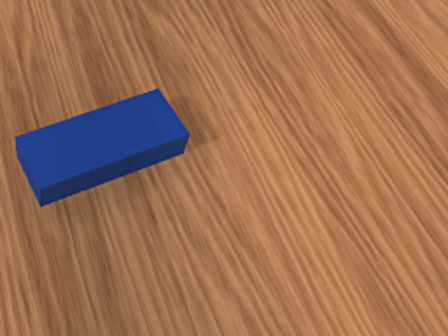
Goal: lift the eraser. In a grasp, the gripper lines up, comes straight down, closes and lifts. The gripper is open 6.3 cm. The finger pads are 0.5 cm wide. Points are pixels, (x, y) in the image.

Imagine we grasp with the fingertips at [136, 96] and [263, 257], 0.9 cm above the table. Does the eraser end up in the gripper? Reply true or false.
false
